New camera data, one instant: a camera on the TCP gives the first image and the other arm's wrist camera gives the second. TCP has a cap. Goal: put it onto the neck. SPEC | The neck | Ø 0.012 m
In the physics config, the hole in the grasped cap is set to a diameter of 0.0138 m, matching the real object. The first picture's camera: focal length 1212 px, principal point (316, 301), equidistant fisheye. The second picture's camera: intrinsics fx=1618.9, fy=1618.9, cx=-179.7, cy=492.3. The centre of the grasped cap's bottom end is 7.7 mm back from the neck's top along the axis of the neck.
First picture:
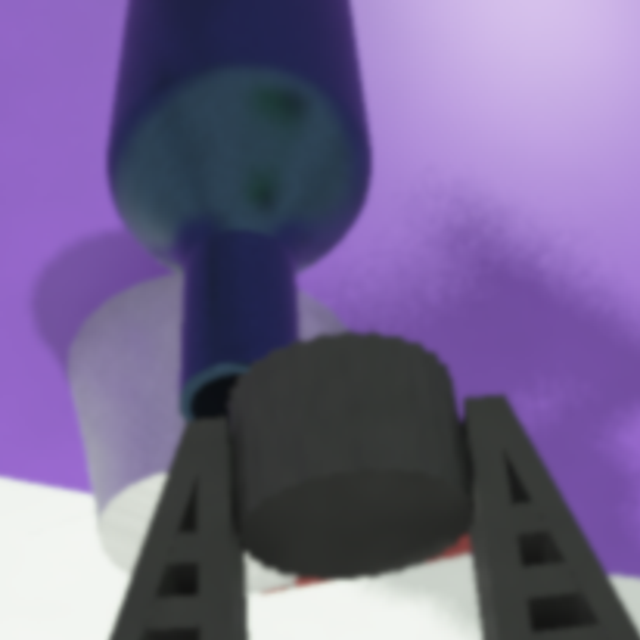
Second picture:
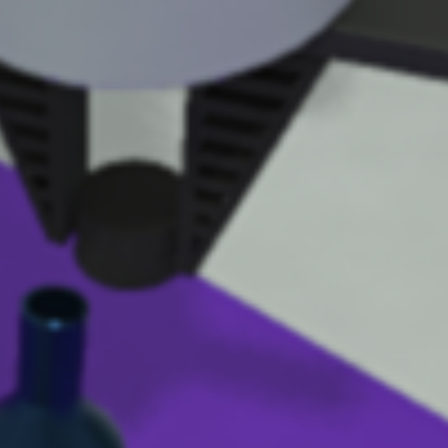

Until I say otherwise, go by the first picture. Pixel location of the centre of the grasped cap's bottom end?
(341, 399)
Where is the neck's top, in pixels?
(241, 407)
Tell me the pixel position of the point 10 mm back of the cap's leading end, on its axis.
(354, 501)
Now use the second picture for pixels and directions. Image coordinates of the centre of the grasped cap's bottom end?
(129, 252)
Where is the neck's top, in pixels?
(54, 304)
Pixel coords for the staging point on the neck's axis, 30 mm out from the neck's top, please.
(65, 154)
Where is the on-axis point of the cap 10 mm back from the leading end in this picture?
(133, 207)
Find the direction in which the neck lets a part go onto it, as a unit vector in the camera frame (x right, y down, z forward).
[0.04, 0.72, 0.70]
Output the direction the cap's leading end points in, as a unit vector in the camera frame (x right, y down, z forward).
[0.07, 0.62, 0.78]
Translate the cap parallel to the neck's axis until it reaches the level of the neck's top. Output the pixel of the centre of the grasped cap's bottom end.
(125, 288)
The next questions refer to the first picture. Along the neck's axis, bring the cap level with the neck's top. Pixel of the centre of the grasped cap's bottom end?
(336, 333)
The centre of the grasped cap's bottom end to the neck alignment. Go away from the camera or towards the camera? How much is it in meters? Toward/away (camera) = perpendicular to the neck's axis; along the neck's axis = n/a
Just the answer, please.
0.0095 m away
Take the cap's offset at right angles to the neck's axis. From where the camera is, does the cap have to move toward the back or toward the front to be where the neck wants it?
back
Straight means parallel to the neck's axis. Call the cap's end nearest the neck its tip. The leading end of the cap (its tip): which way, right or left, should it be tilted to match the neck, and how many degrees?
Right, 2°
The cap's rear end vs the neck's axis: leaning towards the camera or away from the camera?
Away
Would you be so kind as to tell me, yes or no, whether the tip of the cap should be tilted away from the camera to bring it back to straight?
Yes
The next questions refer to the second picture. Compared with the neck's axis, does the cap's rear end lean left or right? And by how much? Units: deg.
0 deg
